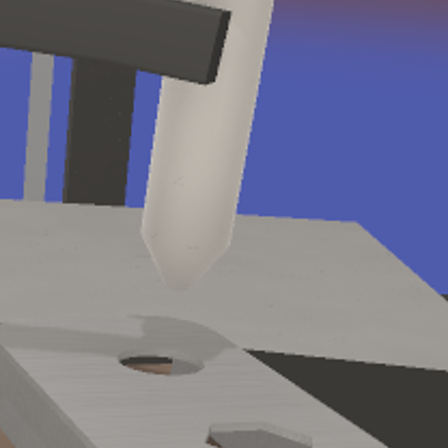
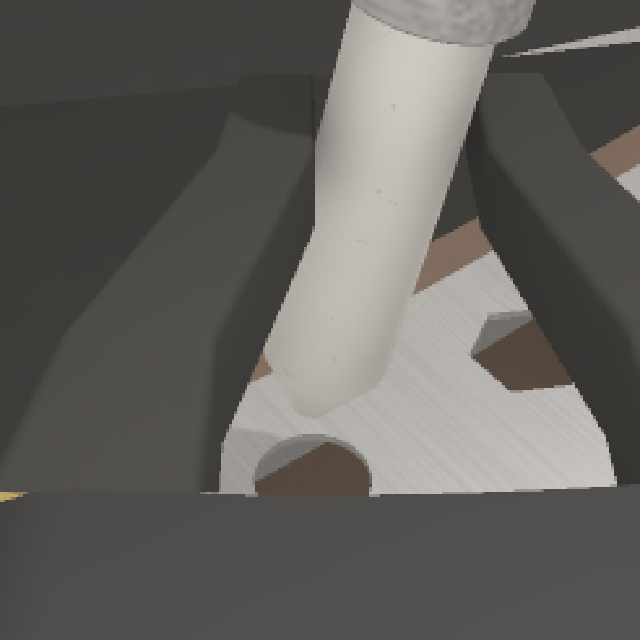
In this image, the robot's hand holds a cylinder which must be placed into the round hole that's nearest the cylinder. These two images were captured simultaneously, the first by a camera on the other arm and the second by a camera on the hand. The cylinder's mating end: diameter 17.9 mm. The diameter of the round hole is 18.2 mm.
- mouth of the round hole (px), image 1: (160, 361)
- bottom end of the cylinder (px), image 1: (177, 284)
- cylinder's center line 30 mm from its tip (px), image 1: (200, 144)
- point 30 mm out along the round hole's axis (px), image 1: (175, 218)
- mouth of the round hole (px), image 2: (312, 479)
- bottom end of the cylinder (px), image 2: (309, 404)
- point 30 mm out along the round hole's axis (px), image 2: (313, 354)
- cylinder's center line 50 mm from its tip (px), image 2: (392, 129)
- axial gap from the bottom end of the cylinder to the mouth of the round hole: 16.5 mm
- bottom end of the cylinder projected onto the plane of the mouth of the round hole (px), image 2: (309, 470)
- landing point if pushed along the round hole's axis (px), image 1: (169, 362)

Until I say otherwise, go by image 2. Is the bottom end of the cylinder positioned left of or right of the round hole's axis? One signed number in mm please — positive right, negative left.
-0.6

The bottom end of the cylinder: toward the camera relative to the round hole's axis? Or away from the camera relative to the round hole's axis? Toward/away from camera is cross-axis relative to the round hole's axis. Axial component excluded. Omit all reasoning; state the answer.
away

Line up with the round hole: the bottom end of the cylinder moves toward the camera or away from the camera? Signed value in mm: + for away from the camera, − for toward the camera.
-1.8

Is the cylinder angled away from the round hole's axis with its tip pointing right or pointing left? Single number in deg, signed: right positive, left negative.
-12

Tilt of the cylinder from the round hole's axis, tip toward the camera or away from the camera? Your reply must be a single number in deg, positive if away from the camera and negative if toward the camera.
-5

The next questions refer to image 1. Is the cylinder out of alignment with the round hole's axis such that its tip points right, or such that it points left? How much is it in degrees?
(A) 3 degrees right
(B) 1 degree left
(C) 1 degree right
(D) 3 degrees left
D

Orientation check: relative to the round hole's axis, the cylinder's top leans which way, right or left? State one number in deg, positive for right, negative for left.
3
